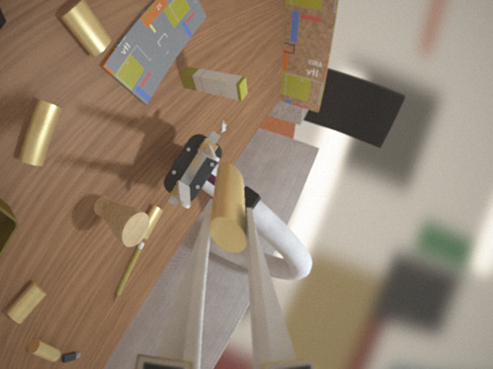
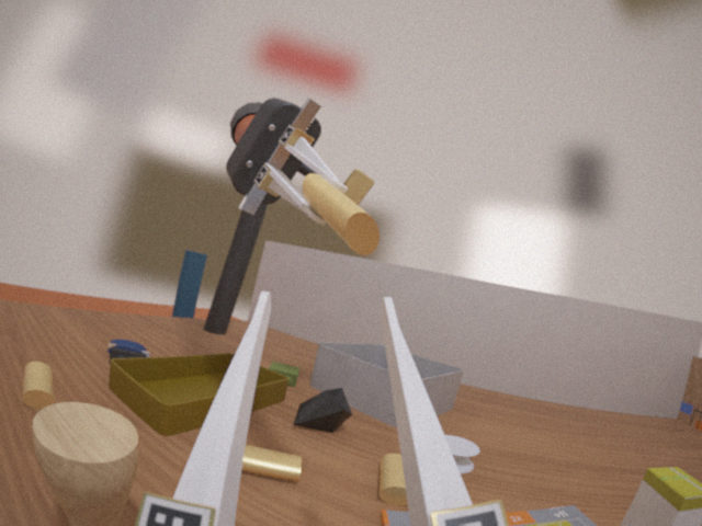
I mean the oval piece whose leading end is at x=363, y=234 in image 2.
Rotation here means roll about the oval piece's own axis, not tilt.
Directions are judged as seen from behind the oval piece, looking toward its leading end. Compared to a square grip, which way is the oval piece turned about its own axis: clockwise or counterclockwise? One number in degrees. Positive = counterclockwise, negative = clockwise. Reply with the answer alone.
+26.3
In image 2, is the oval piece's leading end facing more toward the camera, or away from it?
Toward
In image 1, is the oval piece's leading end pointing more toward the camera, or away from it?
Away
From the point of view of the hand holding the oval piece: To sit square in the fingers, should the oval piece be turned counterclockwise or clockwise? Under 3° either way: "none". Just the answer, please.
Clockwise
